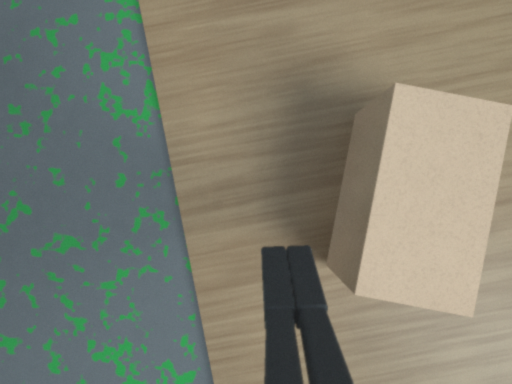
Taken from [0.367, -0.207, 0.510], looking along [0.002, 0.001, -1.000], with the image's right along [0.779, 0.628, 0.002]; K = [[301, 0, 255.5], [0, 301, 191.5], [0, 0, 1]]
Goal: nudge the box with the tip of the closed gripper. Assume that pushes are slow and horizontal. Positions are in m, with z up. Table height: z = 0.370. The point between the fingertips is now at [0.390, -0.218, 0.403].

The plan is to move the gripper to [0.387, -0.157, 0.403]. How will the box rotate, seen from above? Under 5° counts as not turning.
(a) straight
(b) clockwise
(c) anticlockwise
b
